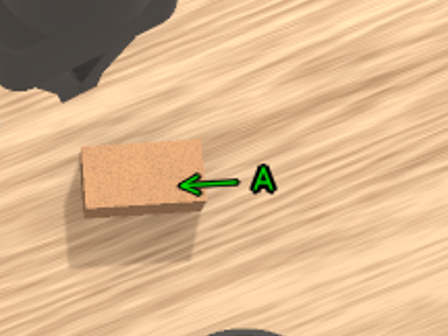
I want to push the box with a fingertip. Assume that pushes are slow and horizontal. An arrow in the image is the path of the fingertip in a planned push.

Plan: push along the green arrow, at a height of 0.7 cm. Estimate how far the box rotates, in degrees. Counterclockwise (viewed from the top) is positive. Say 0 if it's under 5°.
0
